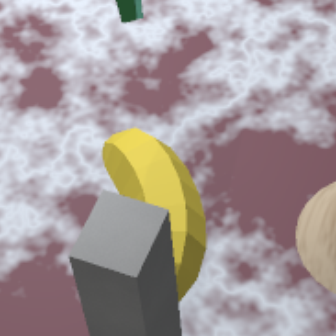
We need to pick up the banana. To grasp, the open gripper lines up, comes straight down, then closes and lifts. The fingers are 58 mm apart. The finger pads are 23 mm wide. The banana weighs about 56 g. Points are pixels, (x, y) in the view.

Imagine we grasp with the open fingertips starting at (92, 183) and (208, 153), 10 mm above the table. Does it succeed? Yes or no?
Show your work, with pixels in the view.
Way in: clear.
The fingers overlap it by 20 mm from their tips.
Width at the pads: 36 mm
Once gripped, the pads press on it head-on.
Weight: about 56 g
Center of mass: (157, 205), 24 mm horizontally from the middle of where it's gripped
The pads can hold that.
Answer: Yes
